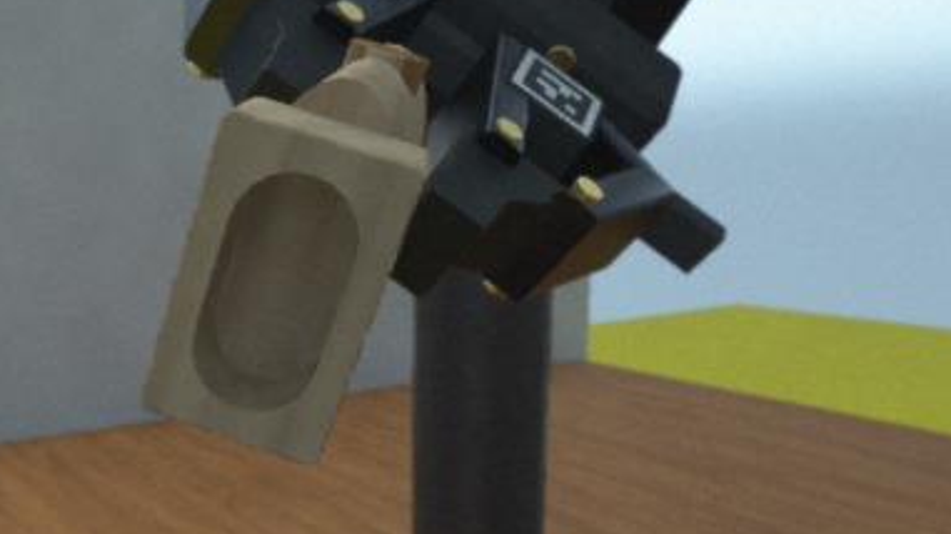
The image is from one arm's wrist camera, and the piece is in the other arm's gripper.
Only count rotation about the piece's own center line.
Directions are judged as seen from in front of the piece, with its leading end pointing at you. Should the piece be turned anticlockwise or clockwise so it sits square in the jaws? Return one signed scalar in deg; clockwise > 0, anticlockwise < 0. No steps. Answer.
18
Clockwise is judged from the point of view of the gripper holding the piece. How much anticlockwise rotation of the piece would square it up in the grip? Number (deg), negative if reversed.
18
